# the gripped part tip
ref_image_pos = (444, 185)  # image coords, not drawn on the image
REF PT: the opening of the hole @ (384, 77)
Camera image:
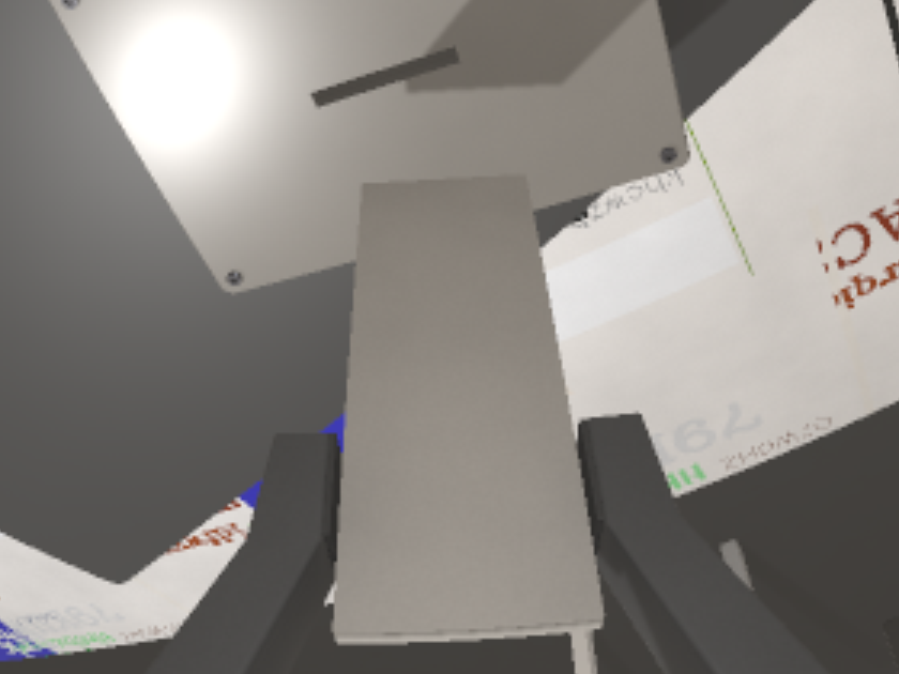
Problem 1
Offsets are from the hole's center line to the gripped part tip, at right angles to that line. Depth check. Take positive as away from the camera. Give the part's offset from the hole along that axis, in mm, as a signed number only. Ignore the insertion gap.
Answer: +13.1
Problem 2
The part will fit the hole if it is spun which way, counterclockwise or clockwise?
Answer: counterclockwise
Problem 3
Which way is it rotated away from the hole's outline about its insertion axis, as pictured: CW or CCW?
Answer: CW
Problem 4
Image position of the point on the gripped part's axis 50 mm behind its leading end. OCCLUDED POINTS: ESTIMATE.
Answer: (454, 365)
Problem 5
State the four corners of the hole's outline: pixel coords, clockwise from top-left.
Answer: (309, 93), (454, 46), (460, 62), (317, 107)
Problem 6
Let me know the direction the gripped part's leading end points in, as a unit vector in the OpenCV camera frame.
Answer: [-0.02, -0.55, 0.83]
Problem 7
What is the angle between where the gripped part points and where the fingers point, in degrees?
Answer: 0 degrees
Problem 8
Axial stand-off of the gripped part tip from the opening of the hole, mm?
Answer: 22.8 mm
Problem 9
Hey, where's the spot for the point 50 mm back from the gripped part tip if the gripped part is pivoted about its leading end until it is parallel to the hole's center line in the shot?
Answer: (454, 365)
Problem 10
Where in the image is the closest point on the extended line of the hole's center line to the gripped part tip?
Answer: (381, 131)
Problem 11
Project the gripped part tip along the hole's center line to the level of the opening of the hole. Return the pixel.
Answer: (440, 127)
